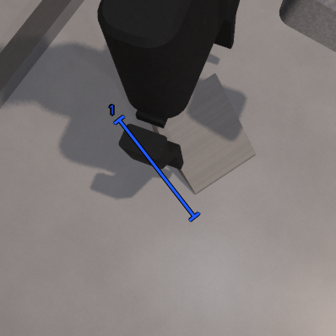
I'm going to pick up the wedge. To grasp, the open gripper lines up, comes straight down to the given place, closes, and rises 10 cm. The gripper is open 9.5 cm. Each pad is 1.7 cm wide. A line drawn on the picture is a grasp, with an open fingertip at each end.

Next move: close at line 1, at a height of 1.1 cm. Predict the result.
The fingers miss it, and close on air.
